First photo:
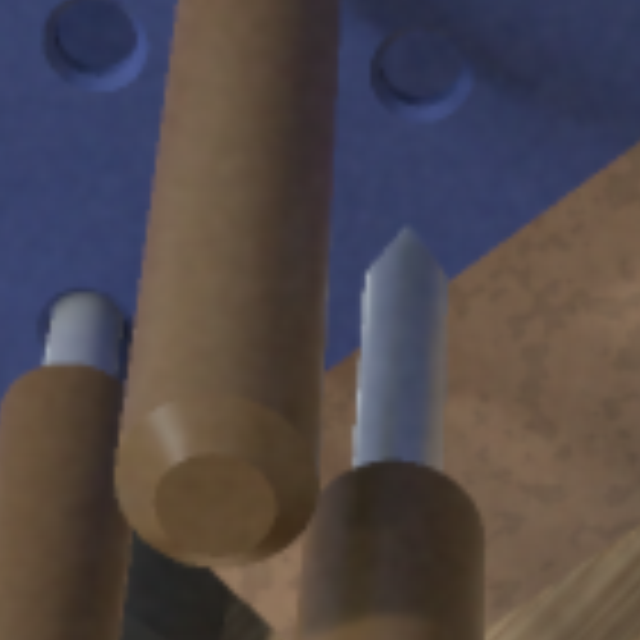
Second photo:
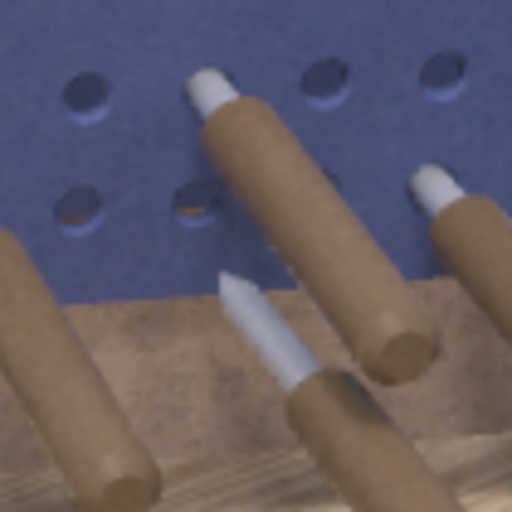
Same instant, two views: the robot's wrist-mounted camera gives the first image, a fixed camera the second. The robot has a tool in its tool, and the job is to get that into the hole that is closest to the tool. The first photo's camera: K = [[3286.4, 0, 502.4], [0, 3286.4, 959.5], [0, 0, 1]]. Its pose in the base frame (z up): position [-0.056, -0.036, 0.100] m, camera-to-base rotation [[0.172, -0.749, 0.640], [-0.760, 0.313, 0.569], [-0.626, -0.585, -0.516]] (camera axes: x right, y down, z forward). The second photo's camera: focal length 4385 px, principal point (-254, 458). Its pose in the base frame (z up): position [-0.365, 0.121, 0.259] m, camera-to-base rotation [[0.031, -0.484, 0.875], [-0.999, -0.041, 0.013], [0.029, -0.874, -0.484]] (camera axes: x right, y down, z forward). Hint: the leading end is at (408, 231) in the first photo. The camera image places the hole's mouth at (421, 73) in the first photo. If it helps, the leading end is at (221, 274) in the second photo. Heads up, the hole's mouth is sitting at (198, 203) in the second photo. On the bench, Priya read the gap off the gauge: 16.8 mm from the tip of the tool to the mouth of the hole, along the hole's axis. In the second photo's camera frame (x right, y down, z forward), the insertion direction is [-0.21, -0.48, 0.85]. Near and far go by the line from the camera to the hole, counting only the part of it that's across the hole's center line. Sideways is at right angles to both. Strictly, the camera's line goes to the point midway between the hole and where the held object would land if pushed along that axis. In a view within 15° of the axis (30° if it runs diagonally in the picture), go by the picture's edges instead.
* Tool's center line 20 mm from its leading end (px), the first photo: (401, 385)
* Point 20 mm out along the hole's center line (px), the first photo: (421, 218)
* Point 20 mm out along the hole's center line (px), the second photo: (248, 273)
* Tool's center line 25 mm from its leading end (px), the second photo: (289, 361)
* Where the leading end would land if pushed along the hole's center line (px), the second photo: (179, 215)
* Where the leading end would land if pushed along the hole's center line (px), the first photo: (409, 110)
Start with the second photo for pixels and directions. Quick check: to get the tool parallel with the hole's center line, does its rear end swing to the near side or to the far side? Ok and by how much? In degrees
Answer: Far side, 2 degrees
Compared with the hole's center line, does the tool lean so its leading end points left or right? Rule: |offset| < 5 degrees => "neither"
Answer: neither
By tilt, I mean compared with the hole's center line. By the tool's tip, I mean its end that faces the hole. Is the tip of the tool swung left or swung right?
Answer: It's swung left.
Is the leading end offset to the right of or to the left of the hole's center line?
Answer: Left
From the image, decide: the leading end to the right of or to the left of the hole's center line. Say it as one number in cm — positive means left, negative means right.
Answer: 0.28
